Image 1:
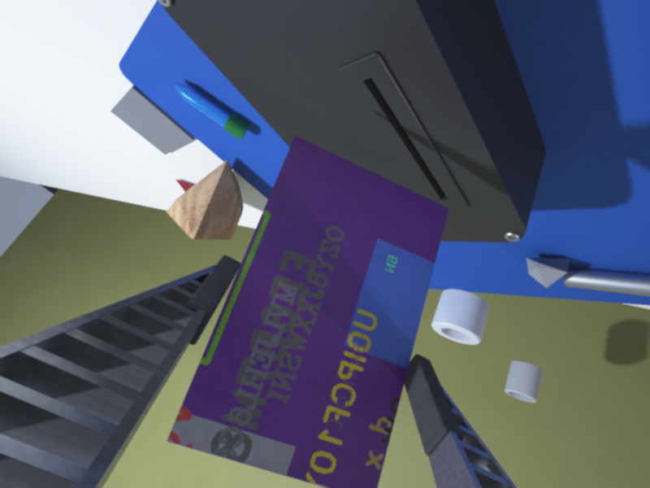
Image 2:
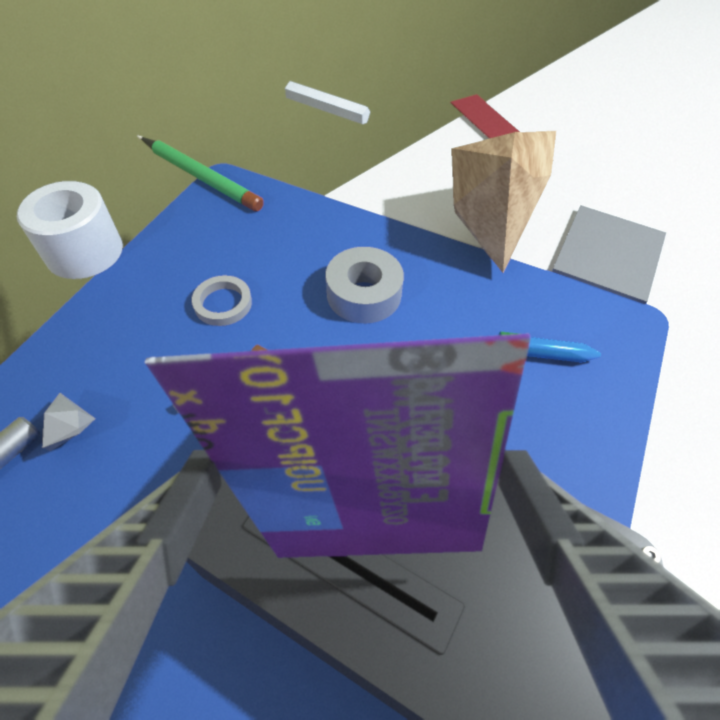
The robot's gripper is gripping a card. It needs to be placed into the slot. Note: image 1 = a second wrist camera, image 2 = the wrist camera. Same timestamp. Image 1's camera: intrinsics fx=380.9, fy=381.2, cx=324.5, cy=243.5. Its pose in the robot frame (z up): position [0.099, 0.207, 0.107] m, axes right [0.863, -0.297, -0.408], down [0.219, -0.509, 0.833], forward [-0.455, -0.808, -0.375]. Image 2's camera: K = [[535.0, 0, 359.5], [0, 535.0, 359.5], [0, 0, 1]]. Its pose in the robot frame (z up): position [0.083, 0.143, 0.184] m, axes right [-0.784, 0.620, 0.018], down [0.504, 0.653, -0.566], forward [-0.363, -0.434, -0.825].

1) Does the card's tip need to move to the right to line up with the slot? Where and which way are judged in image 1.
yes
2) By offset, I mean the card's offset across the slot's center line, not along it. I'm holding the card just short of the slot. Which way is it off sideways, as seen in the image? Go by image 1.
Left.
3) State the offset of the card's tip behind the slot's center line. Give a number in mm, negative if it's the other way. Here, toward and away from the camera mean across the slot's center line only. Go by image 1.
-3.2
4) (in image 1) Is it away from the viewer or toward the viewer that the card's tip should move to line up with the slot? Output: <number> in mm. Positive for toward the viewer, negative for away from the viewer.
-3.2
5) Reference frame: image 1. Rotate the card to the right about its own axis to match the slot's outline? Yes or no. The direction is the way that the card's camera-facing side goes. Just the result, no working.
yes
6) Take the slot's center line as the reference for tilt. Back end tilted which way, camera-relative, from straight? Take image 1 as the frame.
Away from the camera.
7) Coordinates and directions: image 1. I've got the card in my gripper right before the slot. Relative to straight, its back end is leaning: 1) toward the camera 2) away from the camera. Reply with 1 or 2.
2
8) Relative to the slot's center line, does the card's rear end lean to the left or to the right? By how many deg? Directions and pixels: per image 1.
6 degrees right
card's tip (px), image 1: (374, 173)
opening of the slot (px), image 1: (410, 147)
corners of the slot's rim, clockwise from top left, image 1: (362, 80), (371, 77), (448, 199), (440, 199)
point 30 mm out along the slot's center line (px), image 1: (378, 219)
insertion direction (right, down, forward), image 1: [0.41, -0.83, 0.37]
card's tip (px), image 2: (378, 553)
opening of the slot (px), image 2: (349, 563)
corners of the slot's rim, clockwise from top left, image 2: (274, 511), (438, 612), (433, 622), (268, 519)
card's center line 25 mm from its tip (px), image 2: (370, 516)
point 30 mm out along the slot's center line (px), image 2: (350, 533)
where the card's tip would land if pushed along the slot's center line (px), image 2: (375, 569)
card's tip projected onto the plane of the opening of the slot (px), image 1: (394, 132)
